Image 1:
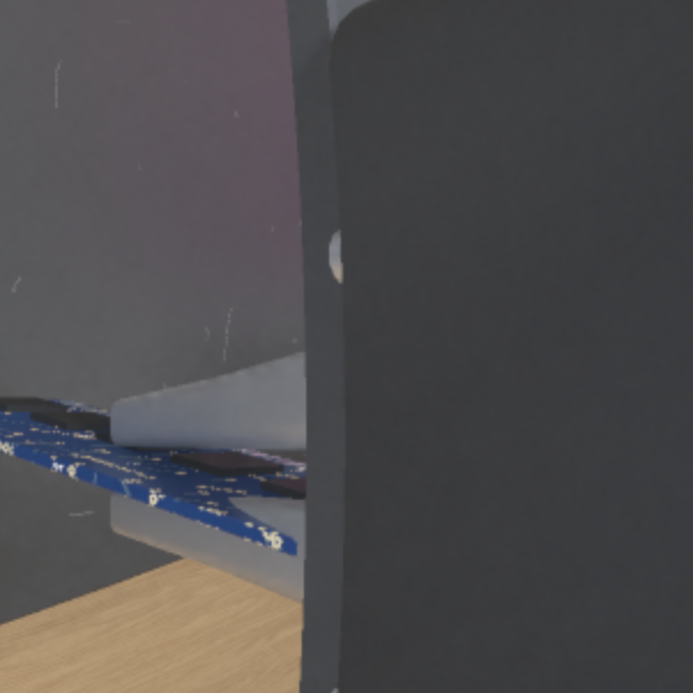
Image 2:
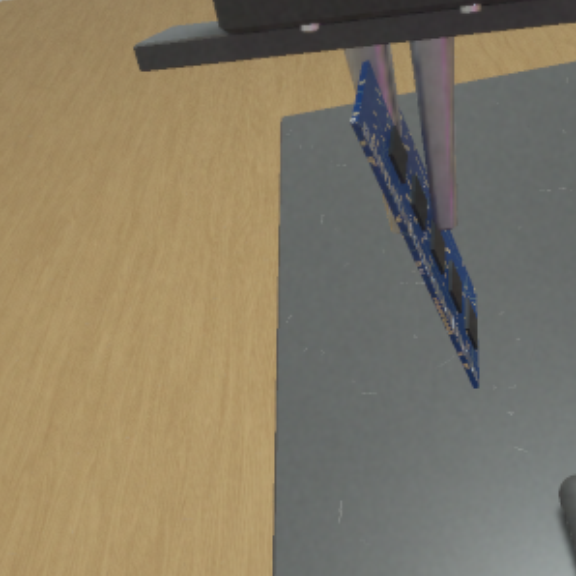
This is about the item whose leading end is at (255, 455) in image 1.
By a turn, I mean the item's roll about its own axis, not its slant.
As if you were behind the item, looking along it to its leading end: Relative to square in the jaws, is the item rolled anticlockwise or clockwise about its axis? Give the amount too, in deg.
11 degrees clockwise
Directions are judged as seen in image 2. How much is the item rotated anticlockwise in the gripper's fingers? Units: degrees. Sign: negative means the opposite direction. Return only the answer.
11
